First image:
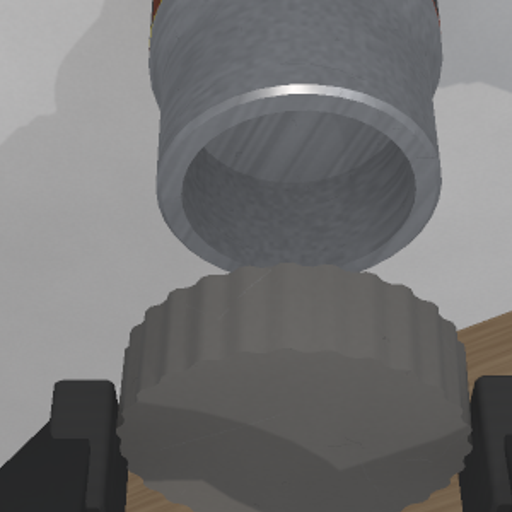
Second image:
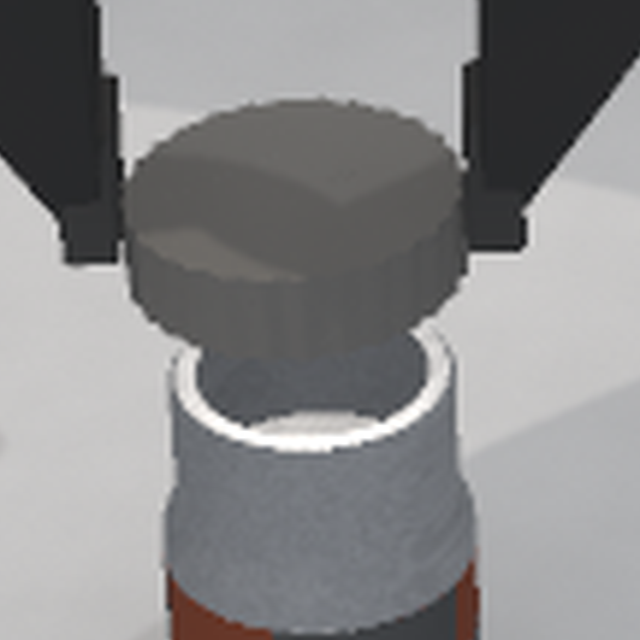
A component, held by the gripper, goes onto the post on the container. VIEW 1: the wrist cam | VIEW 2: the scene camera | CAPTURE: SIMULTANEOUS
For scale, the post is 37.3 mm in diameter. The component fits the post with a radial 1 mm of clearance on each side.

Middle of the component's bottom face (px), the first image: (293, 370)
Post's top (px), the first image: (298, 198)
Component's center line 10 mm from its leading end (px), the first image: (292, 438)
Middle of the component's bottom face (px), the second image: (298, 266)
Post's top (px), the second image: (311, 370)
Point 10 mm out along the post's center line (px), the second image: (308, 306)
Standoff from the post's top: 22 mm
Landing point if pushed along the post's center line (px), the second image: (305, 407)
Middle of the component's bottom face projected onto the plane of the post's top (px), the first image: (290, 240)
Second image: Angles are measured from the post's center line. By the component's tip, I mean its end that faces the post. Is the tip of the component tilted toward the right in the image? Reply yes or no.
yes
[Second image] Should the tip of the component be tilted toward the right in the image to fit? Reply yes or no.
no
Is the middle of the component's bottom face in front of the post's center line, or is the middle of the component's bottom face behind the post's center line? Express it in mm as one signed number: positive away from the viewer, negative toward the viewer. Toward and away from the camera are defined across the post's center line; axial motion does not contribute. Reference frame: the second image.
-8
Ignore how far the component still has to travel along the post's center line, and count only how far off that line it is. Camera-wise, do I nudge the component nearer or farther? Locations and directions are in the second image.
farther
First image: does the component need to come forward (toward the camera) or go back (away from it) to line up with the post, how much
forward, 8 mm
